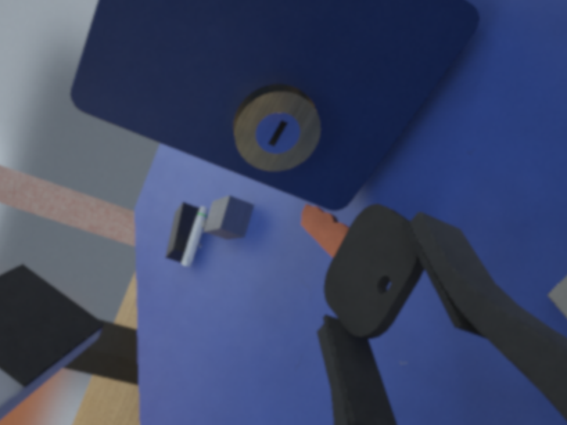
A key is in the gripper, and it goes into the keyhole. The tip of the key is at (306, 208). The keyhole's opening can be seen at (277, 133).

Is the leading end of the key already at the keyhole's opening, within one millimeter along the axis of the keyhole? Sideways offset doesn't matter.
no
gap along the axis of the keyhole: 35.4 mm
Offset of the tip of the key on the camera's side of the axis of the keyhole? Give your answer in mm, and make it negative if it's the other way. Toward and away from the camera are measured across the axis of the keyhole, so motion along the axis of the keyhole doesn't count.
-6.8
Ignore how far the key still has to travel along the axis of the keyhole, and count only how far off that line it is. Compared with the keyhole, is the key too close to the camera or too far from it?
Too far
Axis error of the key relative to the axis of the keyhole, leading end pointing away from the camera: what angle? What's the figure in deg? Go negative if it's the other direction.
10
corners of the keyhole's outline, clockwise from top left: (281, 119), (288, 122), (274, 146), (267, 143)
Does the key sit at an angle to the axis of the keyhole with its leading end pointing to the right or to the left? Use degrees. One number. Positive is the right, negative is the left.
-14
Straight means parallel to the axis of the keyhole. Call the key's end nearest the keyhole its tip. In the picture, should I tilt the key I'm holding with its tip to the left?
No
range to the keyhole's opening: 18.3 cm
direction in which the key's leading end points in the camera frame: [-0.25, -0.43, 0.86]
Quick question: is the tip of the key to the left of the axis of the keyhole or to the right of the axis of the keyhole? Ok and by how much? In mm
right, 2.2 mm
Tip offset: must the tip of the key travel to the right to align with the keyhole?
no
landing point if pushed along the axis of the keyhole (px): (289, 149)
